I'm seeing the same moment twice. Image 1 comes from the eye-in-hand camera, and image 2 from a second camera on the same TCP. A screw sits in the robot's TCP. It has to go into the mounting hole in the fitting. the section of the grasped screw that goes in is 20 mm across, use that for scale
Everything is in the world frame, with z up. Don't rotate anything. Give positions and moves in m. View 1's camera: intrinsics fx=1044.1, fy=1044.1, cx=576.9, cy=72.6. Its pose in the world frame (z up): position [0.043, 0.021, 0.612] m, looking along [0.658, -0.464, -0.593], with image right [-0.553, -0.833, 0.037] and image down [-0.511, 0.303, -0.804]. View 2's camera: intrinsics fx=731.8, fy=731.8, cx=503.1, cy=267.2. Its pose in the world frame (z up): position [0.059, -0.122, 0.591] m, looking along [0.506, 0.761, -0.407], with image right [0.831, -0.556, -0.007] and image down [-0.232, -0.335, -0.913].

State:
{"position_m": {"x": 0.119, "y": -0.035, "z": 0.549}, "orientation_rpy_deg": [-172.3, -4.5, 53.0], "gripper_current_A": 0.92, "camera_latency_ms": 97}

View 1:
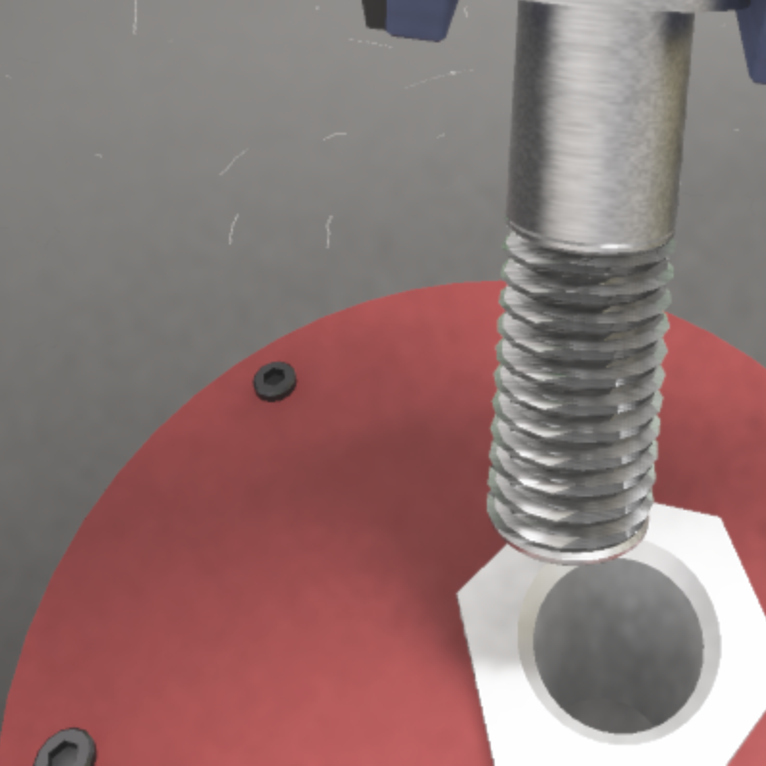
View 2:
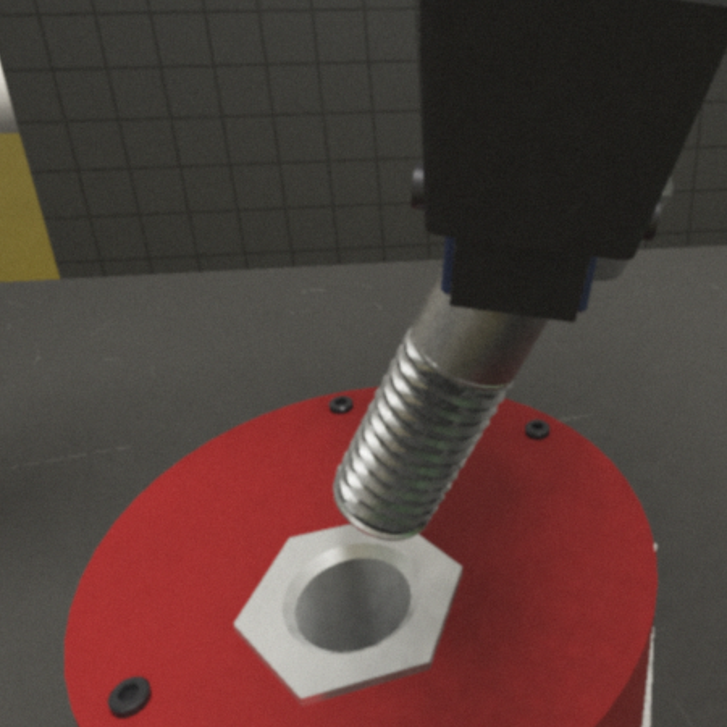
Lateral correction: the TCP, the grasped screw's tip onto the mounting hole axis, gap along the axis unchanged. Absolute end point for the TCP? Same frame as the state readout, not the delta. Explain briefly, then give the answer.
Now at {"x": 0.119, "y": -0.035, "z": 0.549}
Move by {"x": -0.008, "y": -0.003, "z": 0.000}
x: 0.119 - 0.008 = 0.111
y: -0.035 - 0.003 = -0.038
z: 0.549 + 0.000 = 0.549
Answer: {"x": 0.111, "y": -0.038, "z": 0.549}
